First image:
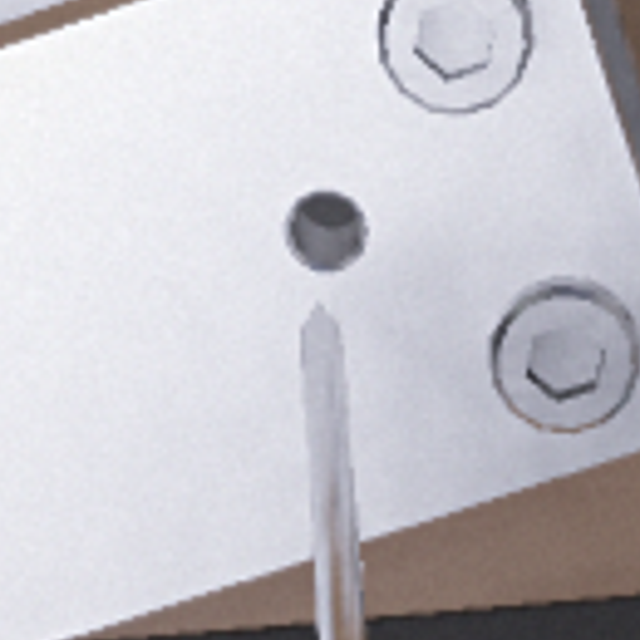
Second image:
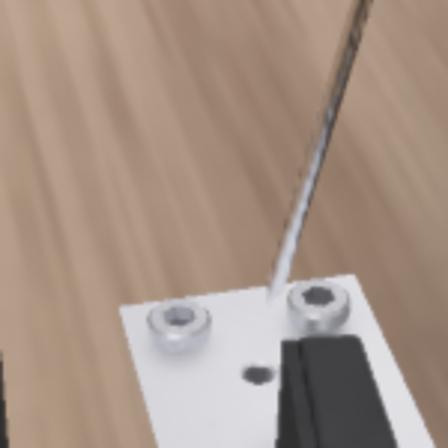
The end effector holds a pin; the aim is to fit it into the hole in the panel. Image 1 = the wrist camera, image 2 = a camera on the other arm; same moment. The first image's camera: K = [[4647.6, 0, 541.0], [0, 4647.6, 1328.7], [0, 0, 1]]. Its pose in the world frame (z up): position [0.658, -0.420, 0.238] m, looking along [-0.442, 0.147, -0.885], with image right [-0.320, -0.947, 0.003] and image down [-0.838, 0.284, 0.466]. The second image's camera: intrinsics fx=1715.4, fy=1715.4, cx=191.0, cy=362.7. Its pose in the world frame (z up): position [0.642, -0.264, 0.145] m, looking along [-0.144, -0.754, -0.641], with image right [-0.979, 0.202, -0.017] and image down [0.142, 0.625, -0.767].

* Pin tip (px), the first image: (318, 304)
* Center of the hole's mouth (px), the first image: (325, 231)
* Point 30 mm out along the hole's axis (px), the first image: (296, 429)
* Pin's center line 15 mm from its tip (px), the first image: (331, 483)
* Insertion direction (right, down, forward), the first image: [0.00, -0.47, 0.88]
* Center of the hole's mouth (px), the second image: (258, 372)
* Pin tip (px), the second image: (268, 307)
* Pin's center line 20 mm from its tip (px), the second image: (321, 134)
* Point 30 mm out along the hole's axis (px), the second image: (261, 120)
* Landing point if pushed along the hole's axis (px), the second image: (267, 373)
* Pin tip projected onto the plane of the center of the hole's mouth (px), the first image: (326, 252)

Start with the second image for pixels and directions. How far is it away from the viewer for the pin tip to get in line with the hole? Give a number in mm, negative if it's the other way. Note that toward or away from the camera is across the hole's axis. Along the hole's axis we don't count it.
0.1

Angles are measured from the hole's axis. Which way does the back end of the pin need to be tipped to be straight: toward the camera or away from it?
The back end needs to be tipped toward the camera.

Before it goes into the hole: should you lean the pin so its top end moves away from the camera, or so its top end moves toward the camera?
toward

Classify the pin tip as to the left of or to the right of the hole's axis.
Right

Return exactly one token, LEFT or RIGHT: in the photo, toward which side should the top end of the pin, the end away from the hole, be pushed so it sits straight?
LEFT

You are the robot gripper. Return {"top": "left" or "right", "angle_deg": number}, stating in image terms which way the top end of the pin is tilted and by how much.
{"top": "right", "angle_deg": 13}

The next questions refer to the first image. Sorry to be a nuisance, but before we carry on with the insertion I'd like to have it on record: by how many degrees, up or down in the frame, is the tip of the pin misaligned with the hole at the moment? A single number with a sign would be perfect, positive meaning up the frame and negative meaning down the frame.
+13°
